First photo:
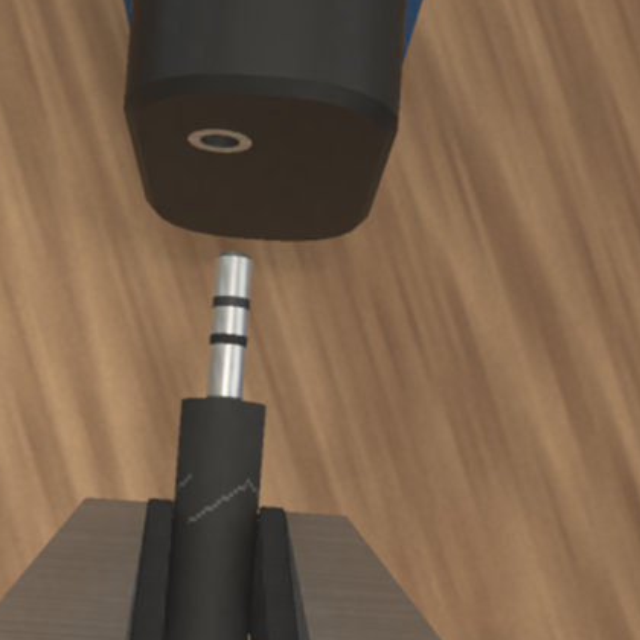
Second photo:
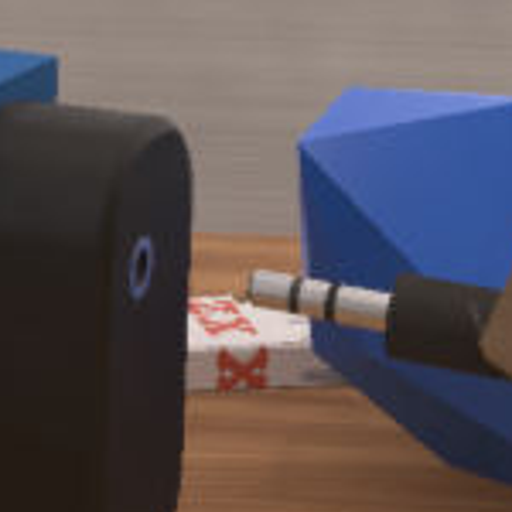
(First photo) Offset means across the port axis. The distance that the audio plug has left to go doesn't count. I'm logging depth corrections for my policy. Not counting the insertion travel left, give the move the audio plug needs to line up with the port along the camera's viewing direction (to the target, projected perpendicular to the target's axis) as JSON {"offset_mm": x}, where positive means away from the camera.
{"offset_mm": -0.9}
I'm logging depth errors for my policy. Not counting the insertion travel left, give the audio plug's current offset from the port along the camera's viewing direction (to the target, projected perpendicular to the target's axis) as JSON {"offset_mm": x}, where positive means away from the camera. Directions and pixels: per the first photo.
{"offset_mm": 0.9}
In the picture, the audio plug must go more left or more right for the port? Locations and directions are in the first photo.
More left
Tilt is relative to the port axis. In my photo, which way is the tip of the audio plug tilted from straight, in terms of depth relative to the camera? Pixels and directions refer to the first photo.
Toward the camera
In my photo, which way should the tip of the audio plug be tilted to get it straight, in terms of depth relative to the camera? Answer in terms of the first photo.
Away from the camera
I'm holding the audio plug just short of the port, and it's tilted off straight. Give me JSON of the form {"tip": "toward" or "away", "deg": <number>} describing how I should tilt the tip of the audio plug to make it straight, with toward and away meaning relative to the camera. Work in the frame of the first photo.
{"tip": "away", "deg": 2}
